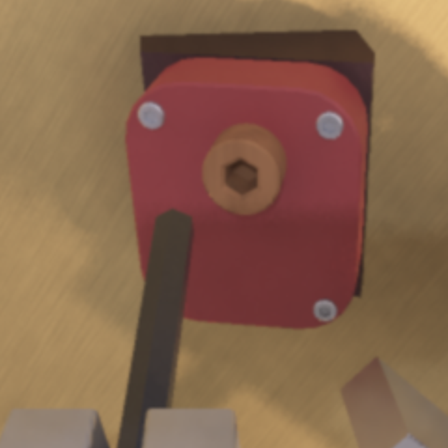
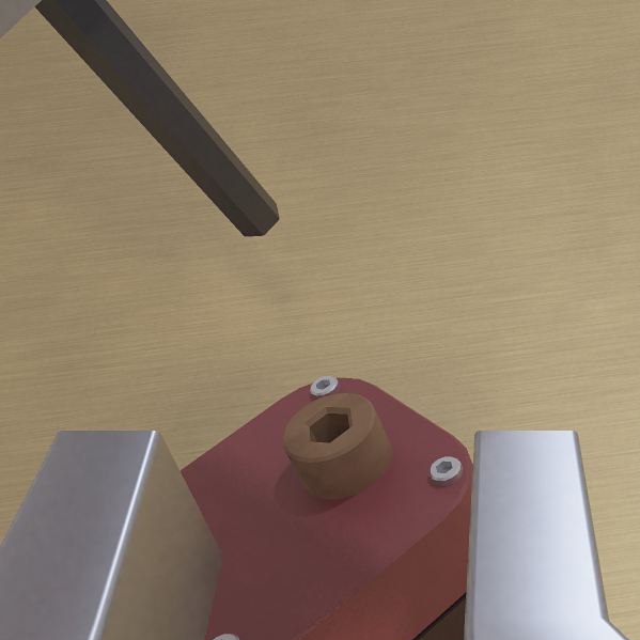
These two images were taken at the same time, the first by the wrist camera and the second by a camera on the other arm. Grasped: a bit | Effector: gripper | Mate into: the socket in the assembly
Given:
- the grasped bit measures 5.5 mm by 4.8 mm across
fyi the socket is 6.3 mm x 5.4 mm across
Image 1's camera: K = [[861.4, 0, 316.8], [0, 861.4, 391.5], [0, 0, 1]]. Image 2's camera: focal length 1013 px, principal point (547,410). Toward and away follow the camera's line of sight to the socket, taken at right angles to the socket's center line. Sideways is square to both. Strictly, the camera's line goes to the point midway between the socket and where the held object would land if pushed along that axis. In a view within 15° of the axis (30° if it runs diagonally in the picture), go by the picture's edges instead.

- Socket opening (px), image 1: (240,178)
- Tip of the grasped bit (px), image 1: (175,222)
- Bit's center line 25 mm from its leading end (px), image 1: (154,366)
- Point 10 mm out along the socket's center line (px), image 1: (228,204)
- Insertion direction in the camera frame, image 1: [0.11, -0.59, 0.80]
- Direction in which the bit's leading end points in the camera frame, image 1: [0.00, -0.79, 0.61]
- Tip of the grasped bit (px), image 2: (262,221)
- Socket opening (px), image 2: (327,424)
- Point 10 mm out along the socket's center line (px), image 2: (299,368)
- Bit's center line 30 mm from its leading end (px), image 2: (88,23)
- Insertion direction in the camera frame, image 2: [0.21, 0.72, 0.66]
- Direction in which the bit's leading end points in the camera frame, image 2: [0.32, 0.48, 0.82]
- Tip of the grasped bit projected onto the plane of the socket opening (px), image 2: (343,393)
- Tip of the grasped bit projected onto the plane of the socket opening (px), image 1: (218,147)
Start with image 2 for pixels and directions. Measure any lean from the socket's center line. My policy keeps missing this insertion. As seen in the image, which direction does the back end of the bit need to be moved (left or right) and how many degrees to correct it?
Right, 13.1 degrees
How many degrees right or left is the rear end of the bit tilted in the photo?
13.1° left.
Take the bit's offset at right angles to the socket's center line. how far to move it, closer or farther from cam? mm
closer, 4.9 mm
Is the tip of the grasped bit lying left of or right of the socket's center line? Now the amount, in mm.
Right, 3.8 mm
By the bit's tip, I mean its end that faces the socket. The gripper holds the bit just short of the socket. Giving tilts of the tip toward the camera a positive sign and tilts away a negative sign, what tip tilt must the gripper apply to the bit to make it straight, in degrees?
+11.5°
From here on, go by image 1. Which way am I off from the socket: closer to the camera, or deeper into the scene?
Closer to the camera.
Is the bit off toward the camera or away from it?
toward
